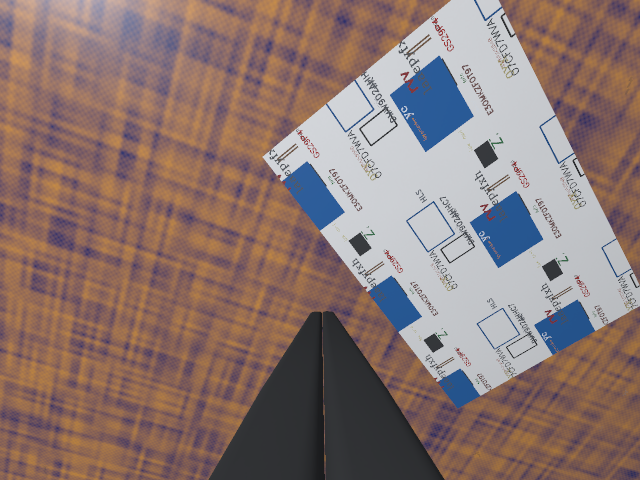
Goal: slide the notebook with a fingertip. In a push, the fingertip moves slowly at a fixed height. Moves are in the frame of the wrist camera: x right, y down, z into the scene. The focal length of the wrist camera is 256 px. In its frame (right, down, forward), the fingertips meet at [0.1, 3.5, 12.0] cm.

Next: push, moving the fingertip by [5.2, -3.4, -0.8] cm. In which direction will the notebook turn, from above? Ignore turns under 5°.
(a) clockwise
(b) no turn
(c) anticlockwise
b
